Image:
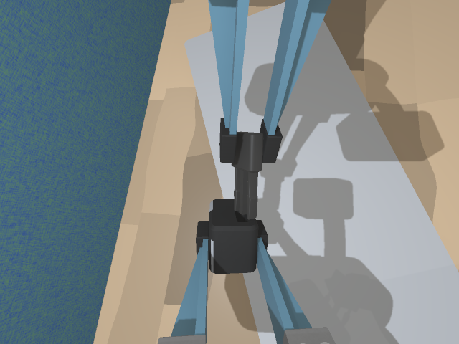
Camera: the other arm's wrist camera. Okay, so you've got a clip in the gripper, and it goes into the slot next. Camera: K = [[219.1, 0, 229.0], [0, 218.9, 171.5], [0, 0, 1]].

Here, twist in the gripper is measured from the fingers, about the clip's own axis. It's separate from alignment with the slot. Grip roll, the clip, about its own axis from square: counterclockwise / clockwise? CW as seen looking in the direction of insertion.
Counterclockwise

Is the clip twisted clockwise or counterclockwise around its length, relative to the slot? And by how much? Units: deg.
26° counterclockwise

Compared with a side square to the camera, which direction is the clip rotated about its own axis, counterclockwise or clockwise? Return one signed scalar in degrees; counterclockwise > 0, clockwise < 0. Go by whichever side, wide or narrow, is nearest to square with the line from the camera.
34
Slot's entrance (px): (241, 214)
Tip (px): (244, 213)
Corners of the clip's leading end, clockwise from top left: (233, 210), (241, 208), (256, 217), (248, 219)
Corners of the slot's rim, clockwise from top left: (233, 208), (244, 207), (249, 222), (237, 222)
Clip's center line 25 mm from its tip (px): (245, 175)
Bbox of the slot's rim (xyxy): [233, 207, 249, 222]
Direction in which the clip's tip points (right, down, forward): [-0.01, 0.98, 0.22]
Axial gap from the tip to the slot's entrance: 0.6 mm
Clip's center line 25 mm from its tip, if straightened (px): (246, 175)
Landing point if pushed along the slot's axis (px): (244, 214)
